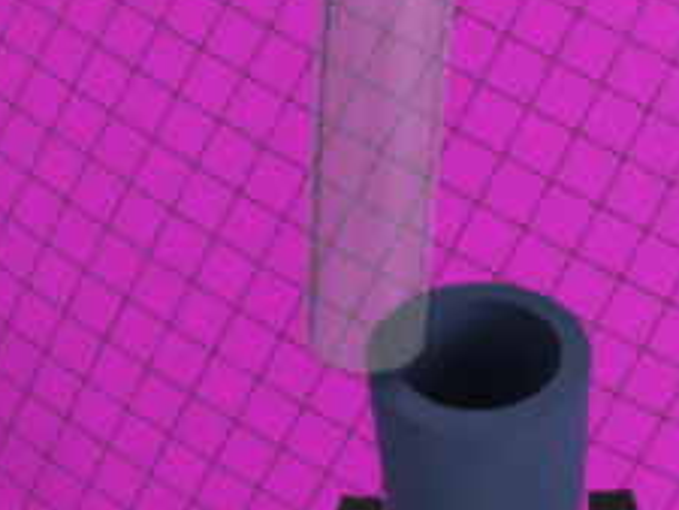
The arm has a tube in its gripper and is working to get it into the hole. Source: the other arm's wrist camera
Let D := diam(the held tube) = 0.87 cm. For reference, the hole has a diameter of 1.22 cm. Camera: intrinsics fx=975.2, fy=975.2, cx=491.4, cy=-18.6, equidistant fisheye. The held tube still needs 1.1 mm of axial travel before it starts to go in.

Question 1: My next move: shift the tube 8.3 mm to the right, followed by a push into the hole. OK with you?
No. Swing the tube's rear end 8.1° to the left and 9.7° toward the viewer, pivoting on its tip. Then make that move, and guide it straight in.
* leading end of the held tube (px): (362, 338)
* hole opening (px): (478, 351)
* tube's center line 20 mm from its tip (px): (380, 79)
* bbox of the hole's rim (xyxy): [394, 299, 561, 410]
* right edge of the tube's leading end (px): (422, 341)
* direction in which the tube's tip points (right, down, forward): [-0.10, 0.98, 0.19]
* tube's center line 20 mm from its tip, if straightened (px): (335, 99)
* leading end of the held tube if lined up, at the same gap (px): (478, 340)
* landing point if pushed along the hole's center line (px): (364, 349)
